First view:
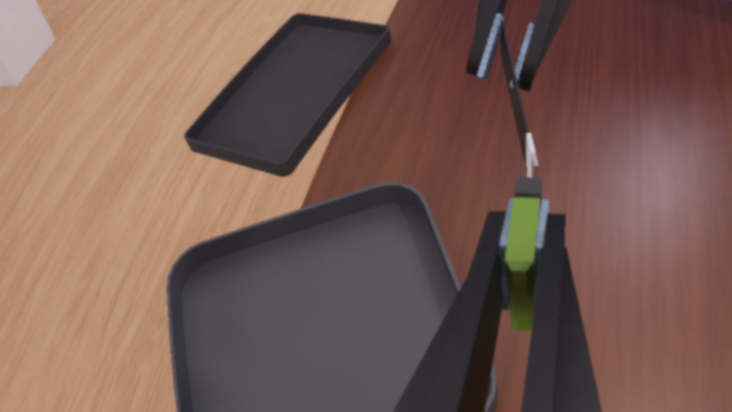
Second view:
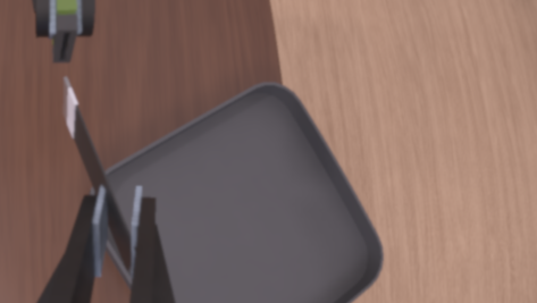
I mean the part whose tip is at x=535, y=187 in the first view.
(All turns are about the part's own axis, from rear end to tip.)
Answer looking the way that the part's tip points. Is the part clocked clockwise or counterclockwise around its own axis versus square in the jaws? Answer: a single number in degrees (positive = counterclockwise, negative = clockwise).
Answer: -10
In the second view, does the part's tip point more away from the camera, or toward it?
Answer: away
